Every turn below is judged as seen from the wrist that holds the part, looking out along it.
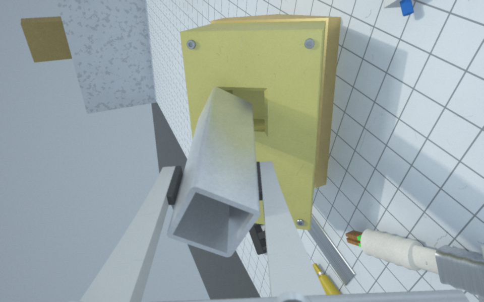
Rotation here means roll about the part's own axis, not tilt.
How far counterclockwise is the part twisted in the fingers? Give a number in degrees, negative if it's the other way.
-30
